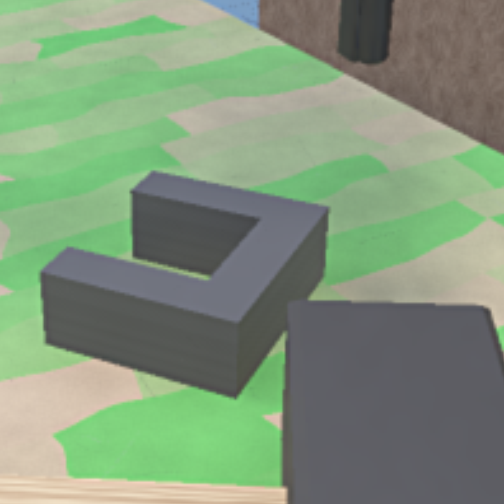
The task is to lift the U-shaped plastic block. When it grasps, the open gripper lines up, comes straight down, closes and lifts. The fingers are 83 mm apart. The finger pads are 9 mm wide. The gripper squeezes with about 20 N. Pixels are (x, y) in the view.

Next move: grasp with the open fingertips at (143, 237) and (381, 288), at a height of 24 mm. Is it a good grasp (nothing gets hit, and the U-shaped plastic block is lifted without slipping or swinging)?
Yes
